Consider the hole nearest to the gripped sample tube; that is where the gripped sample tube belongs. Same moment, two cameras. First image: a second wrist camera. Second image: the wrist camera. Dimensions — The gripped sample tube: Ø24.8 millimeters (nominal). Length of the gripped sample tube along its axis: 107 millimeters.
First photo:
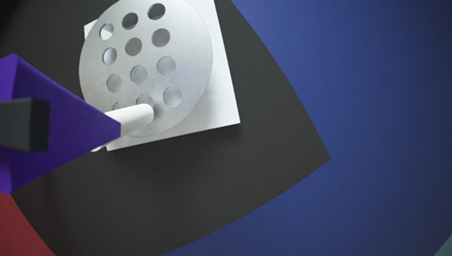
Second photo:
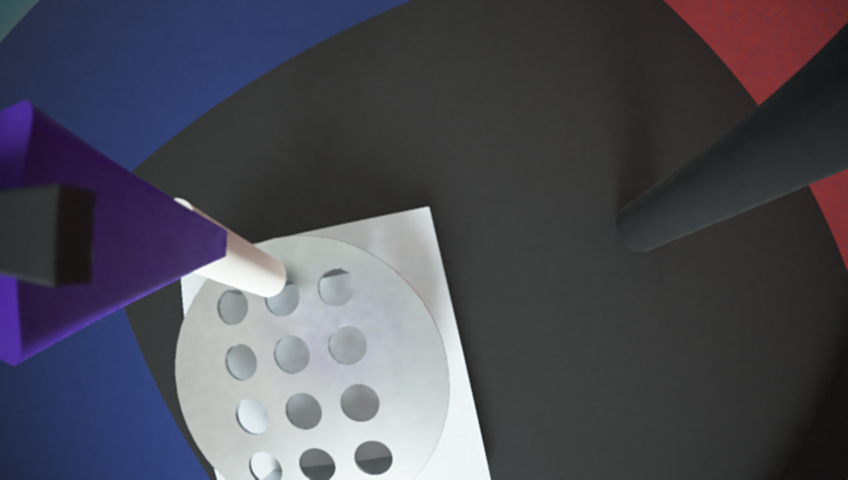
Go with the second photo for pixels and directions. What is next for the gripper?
Move the gripped sample tube 10 mm down in the image and 8 mm toward the camera. Then slide it straight in.
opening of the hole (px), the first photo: [144, 103]
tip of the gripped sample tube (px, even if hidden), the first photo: [144, 114]
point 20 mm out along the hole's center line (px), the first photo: [138, 105]
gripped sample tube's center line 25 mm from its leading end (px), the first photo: [136, 117]
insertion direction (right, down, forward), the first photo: [-0.01, -0.20, 0.98]
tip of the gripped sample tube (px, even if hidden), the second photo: [269, 277]
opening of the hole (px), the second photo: [281, 297]
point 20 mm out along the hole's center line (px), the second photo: [270, 294]
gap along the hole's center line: 13 mm
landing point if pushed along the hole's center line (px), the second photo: [276, 280]
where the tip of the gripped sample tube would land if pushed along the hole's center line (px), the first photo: [148, 112]
